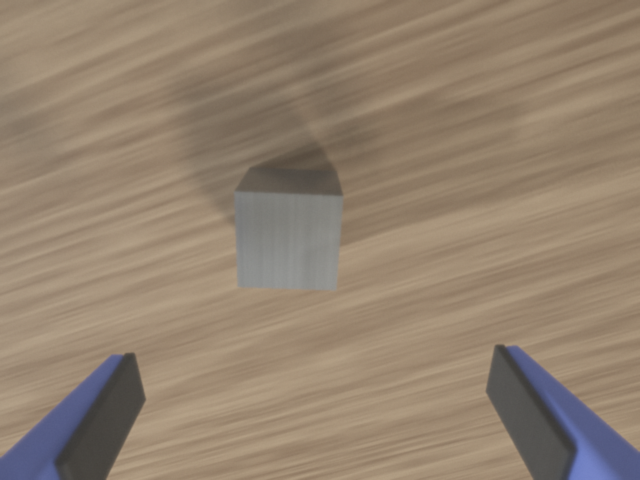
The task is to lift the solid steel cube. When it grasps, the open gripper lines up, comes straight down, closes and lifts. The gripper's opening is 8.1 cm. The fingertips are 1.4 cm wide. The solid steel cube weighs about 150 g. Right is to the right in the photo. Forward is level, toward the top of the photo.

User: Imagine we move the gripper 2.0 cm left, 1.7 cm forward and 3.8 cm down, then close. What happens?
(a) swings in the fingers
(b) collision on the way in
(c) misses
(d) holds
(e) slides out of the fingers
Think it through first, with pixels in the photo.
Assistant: Open fingertips: [112, 242] and [380, 237]
Their height above the table: 0.9 cm
Way in: clear.
The fingers overlap it by 1.7 cm from their tips.
Width at the pads: 2.6 cm
Once gripped, the pads press on it head-on.
Weight: about 150 g
Center of mass: [290, 225], 0.8 cm horizontally from the middle of where it's gripped
The pads can hold that.
Answer: d
